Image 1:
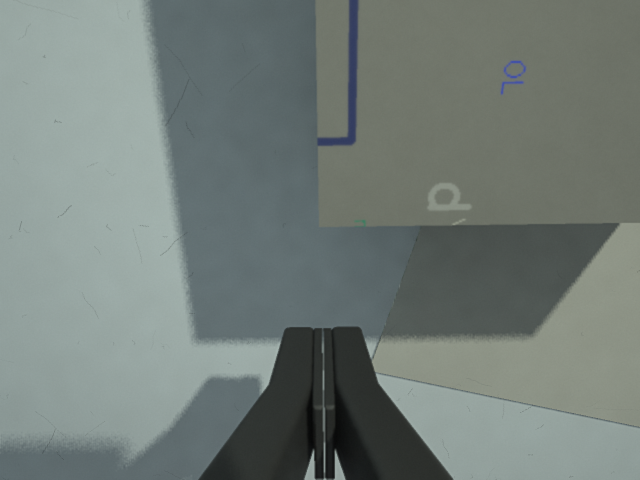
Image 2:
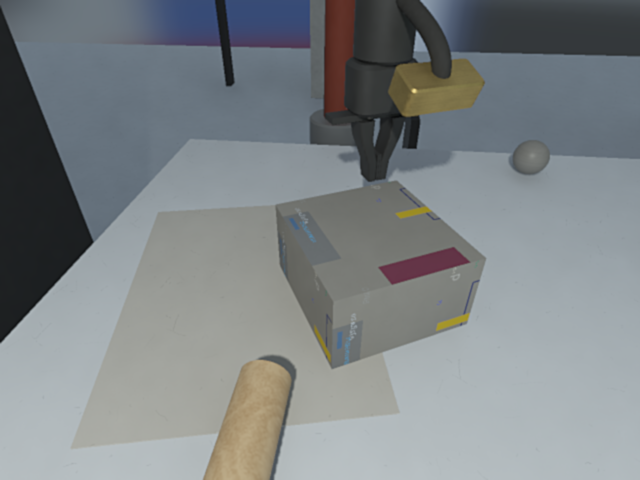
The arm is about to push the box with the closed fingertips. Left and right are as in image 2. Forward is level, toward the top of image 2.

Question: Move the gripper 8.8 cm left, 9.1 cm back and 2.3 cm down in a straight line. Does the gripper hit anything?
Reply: Yes
